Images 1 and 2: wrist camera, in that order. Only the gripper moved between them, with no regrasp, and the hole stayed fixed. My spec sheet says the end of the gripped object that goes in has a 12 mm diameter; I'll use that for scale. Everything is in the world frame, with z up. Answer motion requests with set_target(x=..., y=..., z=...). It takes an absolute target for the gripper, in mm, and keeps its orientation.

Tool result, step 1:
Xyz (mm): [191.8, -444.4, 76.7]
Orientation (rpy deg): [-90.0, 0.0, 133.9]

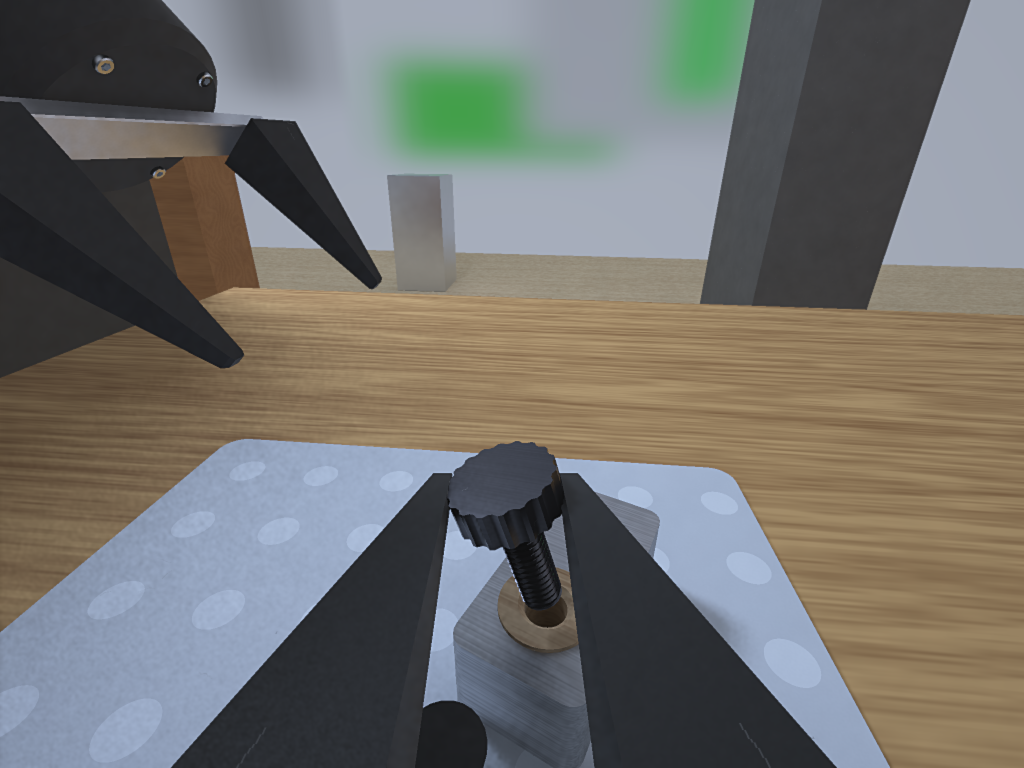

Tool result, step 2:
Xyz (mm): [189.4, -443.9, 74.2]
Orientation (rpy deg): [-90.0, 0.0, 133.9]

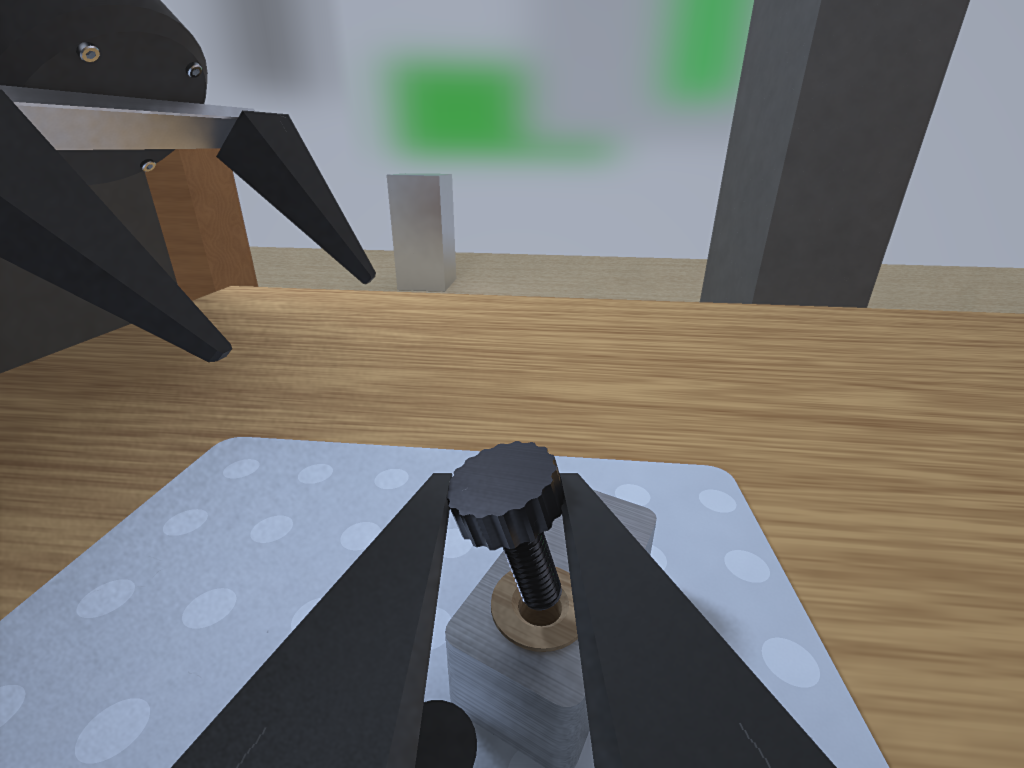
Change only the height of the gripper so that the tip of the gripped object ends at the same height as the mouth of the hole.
set_target(x=189.4, y=-443.9, z=65.8)
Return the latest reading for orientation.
[-90.0, 0.0, 133.9]
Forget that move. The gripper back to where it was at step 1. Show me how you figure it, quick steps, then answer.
Now at [189.4, -443.9, 74.2]
Move by [2.4, -0.5, 2.5]
x: 189.4 + 2.4 = 191.8
y: -443.9 - 0.5 = -444.4
z: 74.2 + 2.5 = 76.7
=> set_target(x=191.8, y=-444.4, z=76.7)
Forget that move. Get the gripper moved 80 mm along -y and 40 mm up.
set_target(x=189.4, y=-523.9, z=114.2)
